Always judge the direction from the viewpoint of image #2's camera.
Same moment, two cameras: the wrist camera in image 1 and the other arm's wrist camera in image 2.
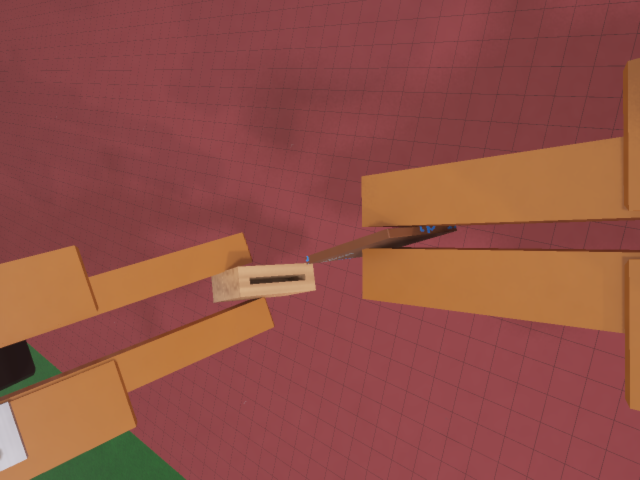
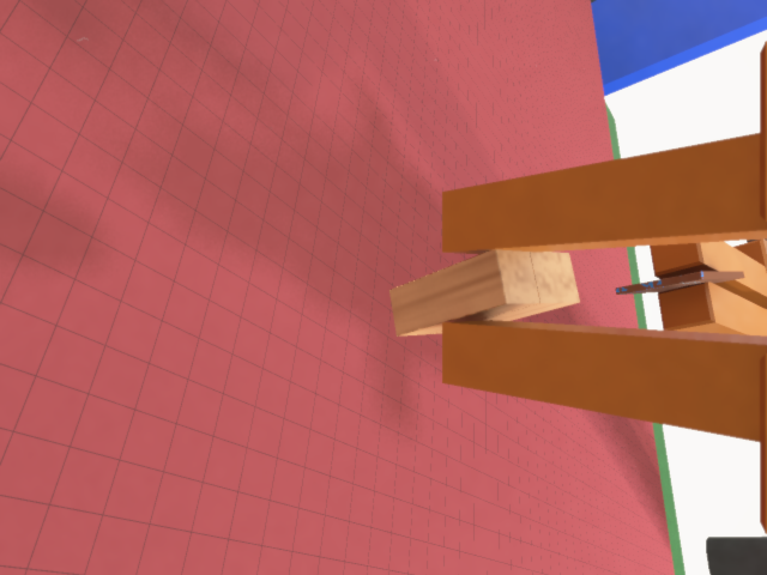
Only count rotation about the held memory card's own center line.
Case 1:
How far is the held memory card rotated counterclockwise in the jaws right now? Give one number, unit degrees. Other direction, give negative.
-4
